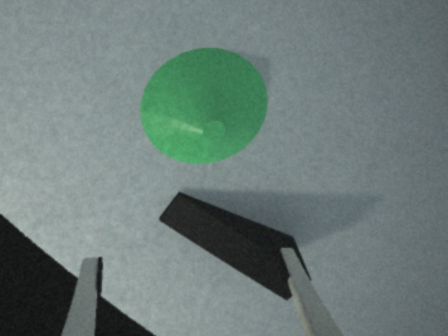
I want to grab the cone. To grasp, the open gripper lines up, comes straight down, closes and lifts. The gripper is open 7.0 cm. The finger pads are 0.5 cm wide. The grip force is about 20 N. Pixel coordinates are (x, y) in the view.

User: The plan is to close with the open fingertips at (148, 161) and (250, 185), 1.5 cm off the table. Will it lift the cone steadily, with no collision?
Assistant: No.
